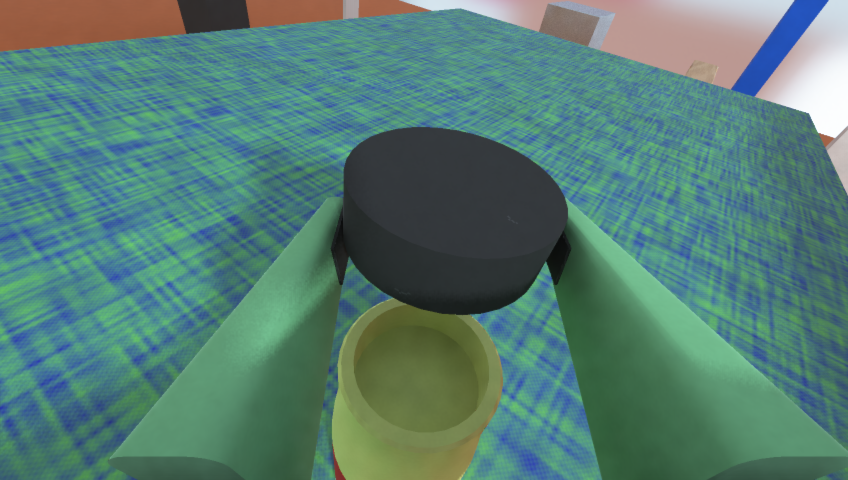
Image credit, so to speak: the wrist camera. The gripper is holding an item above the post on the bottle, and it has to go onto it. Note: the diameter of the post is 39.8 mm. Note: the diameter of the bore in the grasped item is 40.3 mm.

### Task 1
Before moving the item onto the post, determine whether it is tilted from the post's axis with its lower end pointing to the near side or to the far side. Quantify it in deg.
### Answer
0.4 deg to the near side

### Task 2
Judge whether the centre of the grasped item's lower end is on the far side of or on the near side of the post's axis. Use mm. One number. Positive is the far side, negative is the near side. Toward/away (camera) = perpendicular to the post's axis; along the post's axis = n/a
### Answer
15

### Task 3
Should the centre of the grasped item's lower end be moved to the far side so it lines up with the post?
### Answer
no

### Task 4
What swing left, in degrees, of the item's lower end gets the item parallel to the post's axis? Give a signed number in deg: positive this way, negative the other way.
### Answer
-1.0

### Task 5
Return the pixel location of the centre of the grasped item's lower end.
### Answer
(442, 234)

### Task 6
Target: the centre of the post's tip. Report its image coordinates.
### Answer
(422, 359)

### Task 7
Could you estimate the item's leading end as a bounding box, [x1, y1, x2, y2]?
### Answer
[343, 179, 538, 315]

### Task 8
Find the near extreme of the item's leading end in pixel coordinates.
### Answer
(421, 310)

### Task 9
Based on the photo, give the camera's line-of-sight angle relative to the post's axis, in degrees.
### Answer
29.7

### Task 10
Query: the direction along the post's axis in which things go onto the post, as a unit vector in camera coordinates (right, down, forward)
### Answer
[-0.14, 0.73, 0.67]

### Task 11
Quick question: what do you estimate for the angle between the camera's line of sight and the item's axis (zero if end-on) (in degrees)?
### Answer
50.0

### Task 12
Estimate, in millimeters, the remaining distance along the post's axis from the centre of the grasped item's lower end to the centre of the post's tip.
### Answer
27 mm

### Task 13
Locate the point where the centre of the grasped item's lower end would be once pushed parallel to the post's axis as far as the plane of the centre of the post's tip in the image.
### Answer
(424, 308)

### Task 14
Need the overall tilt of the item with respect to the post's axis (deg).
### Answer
1.1
